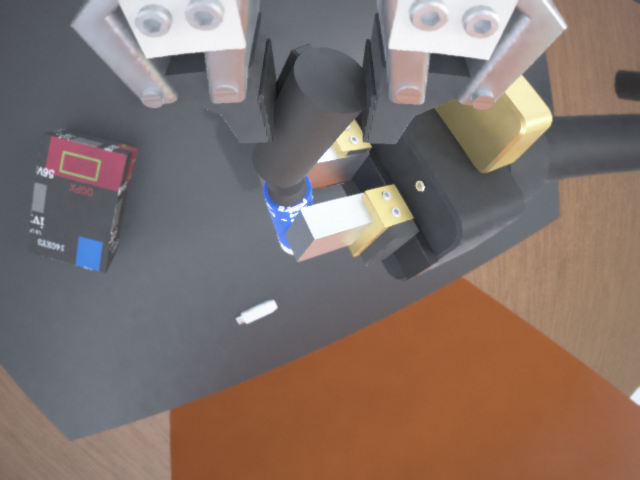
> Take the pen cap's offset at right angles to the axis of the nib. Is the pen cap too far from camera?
No
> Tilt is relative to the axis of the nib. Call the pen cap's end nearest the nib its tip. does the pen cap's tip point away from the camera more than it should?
yes
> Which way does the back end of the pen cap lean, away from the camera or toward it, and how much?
Toward the camera, 7.2 degrees.
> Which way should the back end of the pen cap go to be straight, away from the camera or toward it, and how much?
Away from the camera, 7.2 degrees.
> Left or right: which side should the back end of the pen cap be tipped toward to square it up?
Left
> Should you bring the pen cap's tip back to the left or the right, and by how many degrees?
The right, 20.2°
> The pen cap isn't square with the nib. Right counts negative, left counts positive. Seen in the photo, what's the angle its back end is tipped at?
-20.2°
